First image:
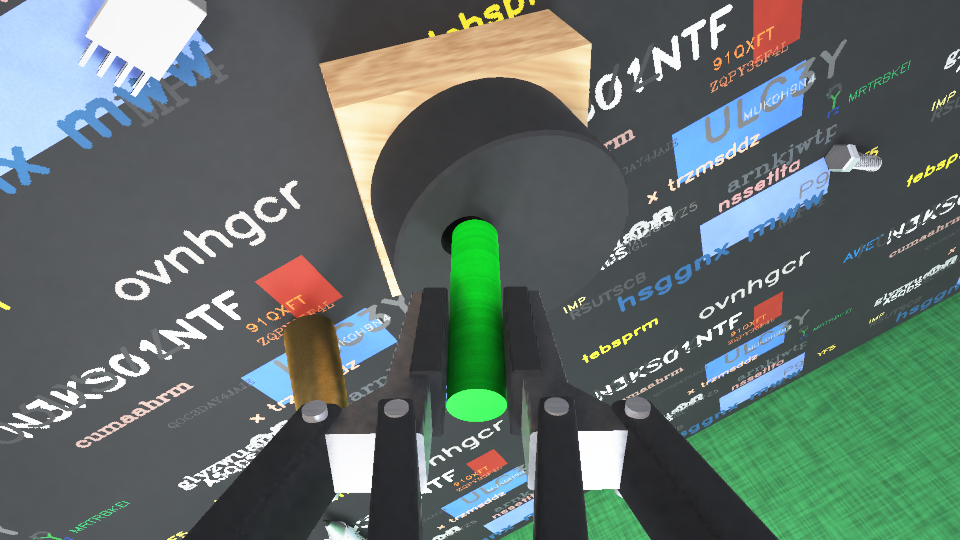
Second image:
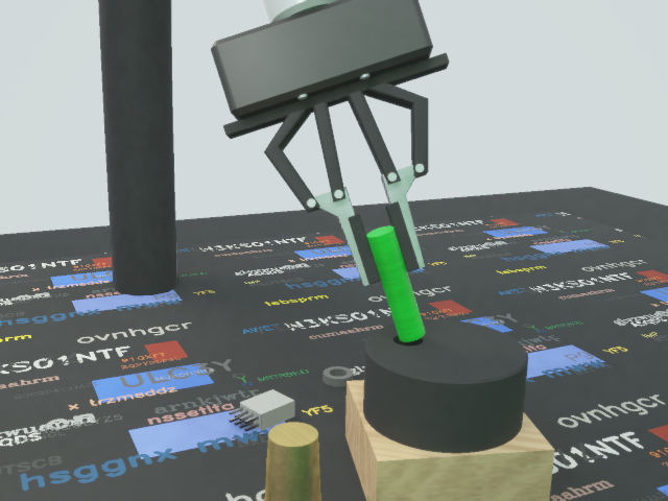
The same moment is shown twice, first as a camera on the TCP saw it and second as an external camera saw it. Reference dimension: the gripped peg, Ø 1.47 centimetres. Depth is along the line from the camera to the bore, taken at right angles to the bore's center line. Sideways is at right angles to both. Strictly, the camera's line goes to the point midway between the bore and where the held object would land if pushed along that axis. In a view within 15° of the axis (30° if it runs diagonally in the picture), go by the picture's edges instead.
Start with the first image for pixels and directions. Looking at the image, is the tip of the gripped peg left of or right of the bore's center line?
right
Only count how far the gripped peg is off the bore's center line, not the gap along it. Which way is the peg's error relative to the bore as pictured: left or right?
Right
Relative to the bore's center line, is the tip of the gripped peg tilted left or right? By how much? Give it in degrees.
18° right
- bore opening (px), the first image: (465, 236)
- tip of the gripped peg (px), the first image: (474, 237)
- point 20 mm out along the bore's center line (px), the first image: (486, 277)
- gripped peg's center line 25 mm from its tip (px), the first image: (475, 294)
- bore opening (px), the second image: (407, 340)
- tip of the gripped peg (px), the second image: (412, 335)
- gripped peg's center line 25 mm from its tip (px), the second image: (399, 294)
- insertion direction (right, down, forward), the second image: [-0.02, 0.96, 0.26]
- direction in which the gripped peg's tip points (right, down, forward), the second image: [0.30, 0.91, 0.28]
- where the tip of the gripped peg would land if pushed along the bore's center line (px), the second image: (412, 339)
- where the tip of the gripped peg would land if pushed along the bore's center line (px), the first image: (472, 232)
